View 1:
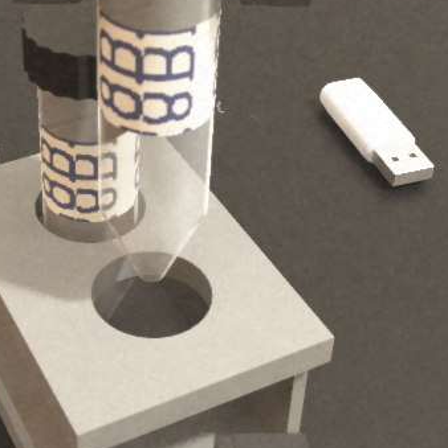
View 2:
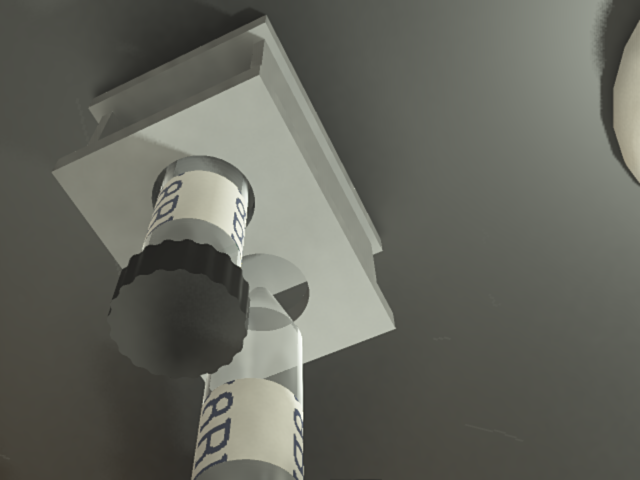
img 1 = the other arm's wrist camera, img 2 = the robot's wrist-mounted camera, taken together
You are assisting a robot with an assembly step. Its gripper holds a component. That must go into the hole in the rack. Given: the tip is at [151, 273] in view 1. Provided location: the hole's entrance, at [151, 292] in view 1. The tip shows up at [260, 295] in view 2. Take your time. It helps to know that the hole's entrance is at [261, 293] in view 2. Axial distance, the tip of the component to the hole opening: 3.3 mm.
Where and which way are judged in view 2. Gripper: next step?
Move the component 1.9 mm away from the camera. Then push it straight in.
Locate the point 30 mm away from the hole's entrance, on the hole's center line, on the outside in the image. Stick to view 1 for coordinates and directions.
[155, 168]
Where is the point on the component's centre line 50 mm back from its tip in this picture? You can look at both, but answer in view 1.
[157, 49]
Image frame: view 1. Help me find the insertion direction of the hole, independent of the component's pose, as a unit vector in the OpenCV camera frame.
[-0.01, 0.82, 0.57]
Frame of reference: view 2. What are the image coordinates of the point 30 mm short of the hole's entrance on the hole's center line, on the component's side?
[256, 378]
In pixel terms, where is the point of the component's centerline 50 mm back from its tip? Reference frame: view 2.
[249, 457]
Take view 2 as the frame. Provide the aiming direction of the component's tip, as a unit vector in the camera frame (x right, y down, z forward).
[-0.02, -0.53, 0.85]
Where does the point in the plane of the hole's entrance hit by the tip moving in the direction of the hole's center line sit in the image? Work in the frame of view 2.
[261, 287]
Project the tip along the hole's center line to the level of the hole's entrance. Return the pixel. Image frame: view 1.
[151, 285]
